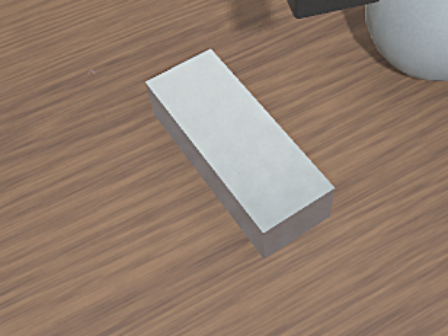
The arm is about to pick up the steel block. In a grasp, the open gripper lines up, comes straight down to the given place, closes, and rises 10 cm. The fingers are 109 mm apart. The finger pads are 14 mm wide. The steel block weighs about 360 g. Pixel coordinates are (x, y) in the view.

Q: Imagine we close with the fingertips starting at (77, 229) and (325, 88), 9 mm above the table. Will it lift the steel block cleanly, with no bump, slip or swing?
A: Yes
